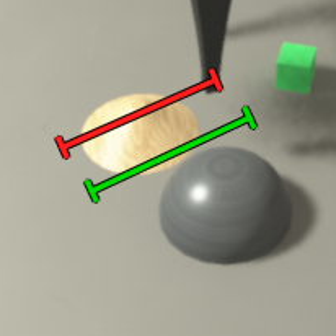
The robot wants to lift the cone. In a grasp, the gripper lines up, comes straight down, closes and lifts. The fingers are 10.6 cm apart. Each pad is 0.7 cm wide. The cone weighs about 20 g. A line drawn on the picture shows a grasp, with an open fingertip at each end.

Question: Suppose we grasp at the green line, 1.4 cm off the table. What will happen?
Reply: The fingers miss it, and close on air.
